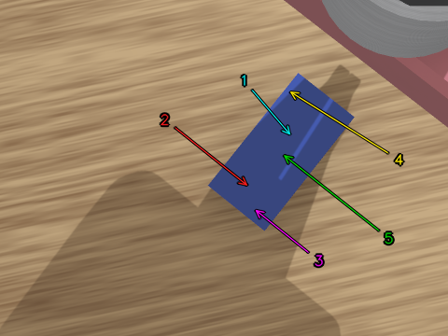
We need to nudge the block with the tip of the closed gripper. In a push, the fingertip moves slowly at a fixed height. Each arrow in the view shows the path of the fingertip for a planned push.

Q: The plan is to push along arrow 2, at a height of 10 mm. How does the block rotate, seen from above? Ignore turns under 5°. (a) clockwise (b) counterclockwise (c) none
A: b
